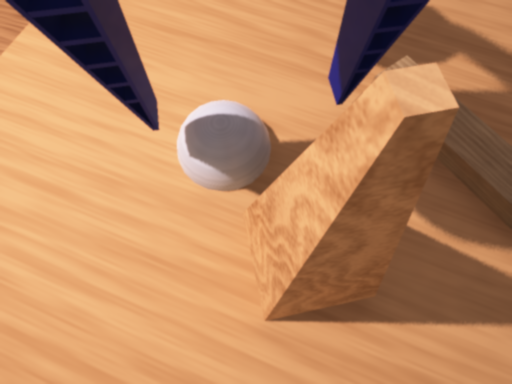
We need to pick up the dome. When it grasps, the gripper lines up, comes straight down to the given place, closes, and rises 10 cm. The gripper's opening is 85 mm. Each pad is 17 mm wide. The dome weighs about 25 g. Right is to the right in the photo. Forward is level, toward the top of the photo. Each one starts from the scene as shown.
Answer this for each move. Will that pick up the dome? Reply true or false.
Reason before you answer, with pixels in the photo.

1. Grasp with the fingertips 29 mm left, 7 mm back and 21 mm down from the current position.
Open fingertips: (111, 149) and (271, 126)
Their height above the table: 17 mm
Way in: clear.
The fingers overlap it by 10 mm from their tips.
They meet a corner or a slope.
That's too steep for friction to hold.
Answer: false

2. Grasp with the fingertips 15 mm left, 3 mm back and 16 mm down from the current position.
Open fingertips: (137, 137) and (298, 114)
Their height above the table: 22 mm
Way in: clear.
The fingers overlap it by 5 mm from their tips.
They meet a corner or a slope.
That's too steep for friction to hold.
Answer: false
